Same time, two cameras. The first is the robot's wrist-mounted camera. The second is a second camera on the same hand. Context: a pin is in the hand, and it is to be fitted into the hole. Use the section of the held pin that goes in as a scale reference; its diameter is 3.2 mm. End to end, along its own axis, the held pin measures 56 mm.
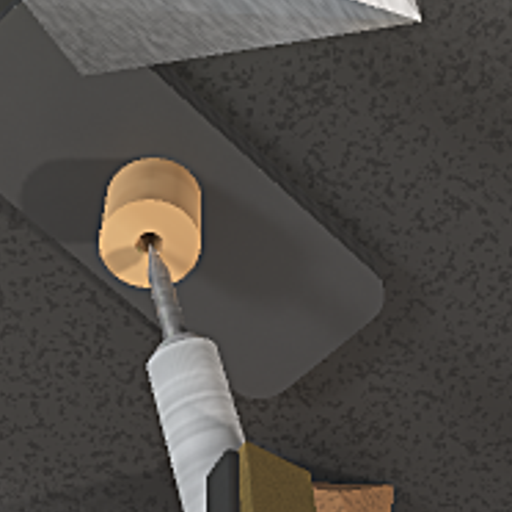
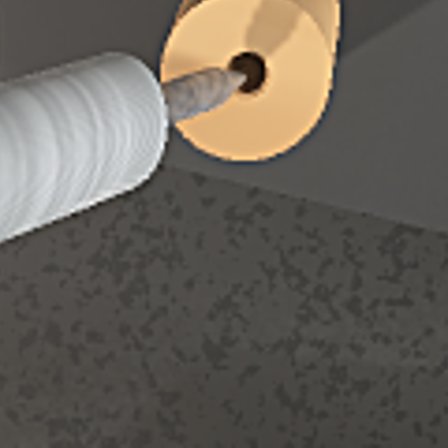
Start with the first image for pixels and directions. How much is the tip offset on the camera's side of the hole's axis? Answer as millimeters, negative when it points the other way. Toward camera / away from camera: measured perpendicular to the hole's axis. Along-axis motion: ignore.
0.0
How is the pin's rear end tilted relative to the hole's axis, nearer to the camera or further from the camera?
further
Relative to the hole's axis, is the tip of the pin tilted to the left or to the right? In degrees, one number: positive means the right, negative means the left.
-18
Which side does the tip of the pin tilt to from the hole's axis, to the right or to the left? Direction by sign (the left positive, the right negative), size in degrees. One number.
18
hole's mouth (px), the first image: [149, 244]
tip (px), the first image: [150, 245]
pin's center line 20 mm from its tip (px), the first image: [186, 373]
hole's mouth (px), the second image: [246, 74]
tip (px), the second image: [244, 76]
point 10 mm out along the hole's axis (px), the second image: [231, 132]
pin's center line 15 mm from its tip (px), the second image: [136, 113]
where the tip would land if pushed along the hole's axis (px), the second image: [245, 75]
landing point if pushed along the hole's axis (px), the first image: [150, 244]
